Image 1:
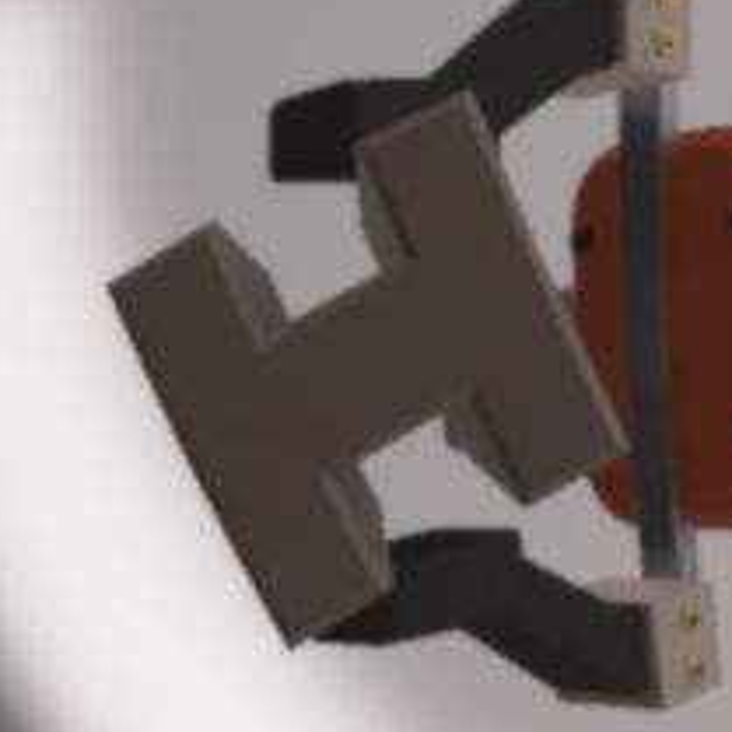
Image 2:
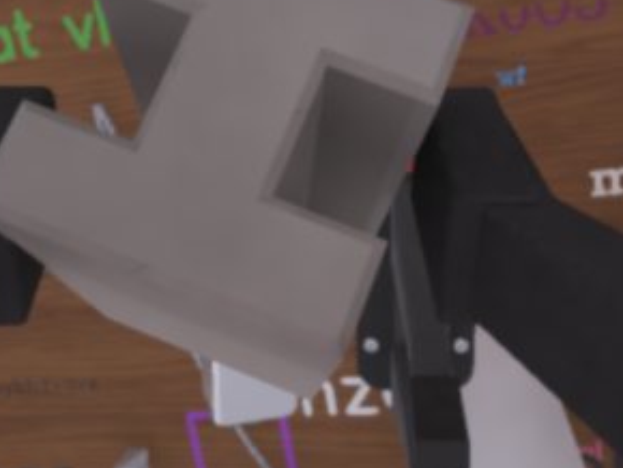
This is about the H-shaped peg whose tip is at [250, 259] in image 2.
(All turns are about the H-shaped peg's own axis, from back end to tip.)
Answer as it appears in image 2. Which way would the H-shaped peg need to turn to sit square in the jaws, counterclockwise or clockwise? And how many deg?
Counterclockwise, 22 deg
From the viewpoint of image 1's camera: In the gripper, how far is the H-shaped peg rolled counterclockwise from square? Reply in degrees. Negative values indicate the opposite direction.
22
